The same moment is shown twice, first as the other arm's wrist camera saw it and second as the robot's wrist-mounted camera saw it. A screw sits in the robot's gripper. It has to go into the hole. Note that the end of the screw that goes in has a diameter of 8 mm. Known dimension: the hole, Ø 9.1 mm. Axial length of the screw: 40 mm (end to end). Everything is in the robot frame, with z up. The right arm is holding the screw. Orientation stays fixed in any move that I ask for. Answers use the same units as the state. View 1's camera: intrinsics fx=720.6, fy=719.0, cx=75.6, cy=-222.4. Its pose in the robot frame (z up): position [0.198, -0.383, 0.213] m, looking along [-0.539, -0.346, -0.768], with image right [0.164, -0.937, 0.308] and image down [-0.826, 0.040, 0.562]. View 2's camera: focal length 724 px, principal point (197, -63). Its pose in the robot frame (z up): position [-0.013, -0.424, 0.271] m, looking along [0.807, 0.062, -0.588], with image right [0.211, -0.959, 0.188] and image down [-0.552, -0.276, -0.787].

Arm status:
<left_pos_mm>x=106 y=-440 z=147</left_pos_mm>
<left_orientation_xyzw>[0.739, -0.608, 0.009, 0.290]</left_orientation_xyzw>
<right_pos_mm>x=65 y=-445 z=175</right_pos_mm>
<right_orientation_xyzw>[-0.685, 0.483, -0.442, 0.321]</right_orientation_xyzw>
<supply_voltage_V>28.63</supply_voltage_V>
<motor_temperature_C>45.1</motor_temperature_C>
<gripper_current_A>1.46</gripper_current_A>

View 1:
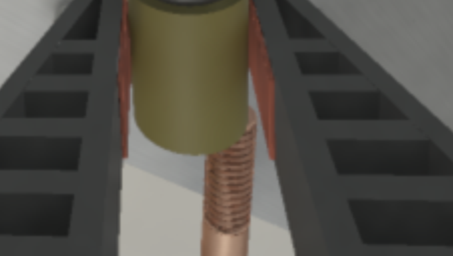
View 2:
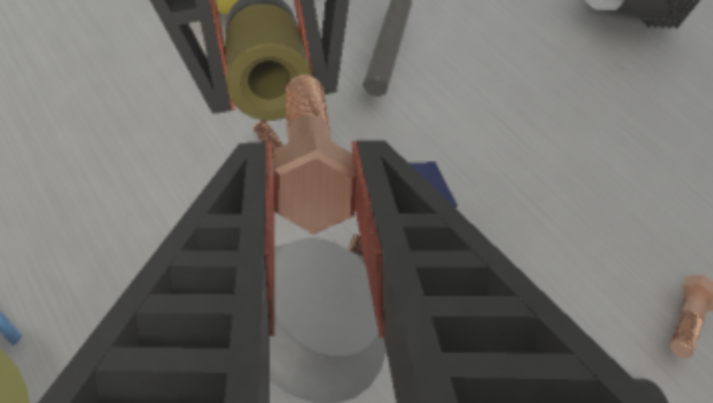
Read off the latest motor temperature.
45.1 C
